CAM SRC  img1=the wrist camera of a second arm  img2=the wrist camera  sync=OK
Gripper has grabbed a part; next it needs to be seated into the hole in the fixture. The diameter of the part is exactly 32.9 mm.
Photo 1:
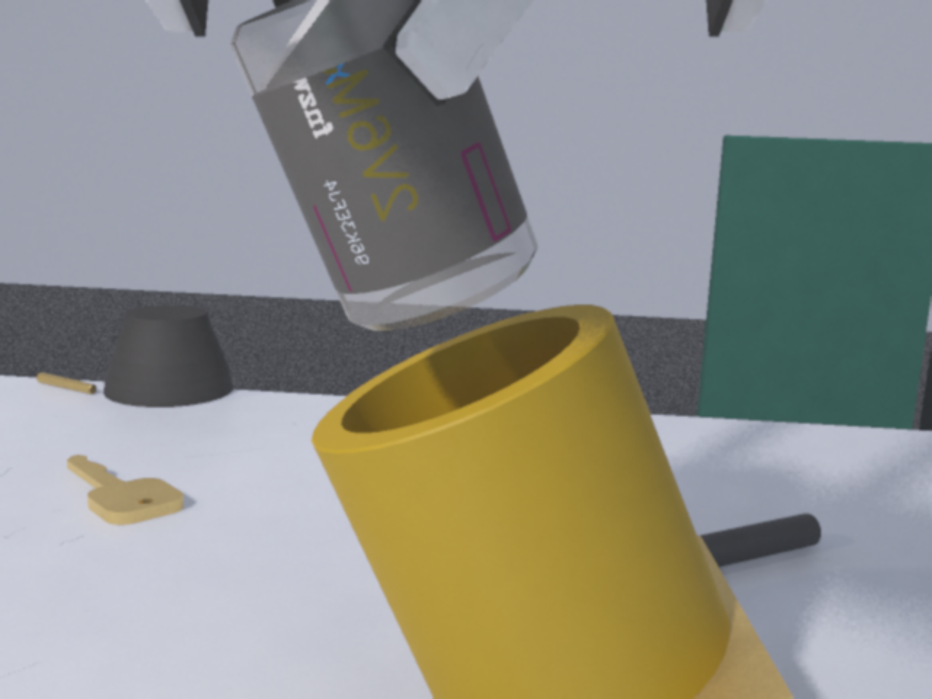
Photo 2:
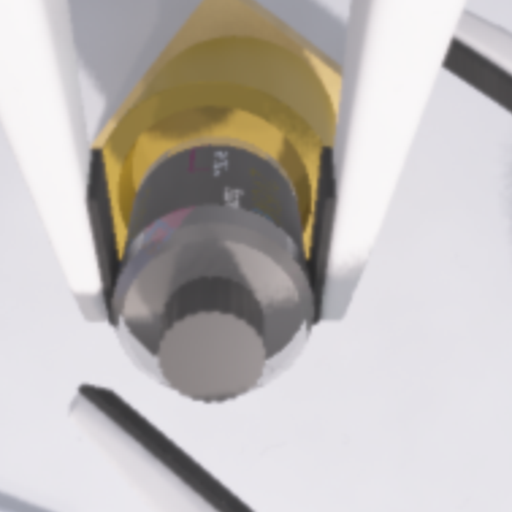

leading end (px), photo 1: [446, 289]
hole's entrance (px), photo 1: [459, 371]
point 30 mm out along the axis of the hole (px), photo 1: [386, 202]
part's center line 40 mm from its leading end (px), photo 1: [351, 48]
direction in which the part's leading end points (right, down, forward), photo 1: [0.35, 0.88, 0.33]
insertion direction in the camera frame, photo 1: [0.38, 0.89, 0.24]
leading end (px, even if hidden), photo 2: [215, 207]
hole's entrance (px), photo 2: [213, 198]
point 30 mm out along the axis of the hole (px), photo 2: [196, 249]
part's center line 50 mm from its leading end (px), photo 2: [212, 324]
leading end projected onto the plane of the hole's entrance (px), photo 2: [222, 187]
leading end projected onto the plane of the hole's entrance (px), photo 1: [477, 363]
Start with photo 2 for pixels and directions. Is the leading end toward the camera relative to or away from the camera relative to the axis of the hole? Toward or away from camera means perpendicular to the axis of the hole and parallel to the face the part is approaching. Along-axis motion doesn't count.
toward
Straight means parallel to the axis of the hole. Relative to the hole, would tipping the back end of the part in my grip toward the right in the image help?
No
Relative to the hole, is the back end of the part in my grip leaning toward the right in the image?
Yes
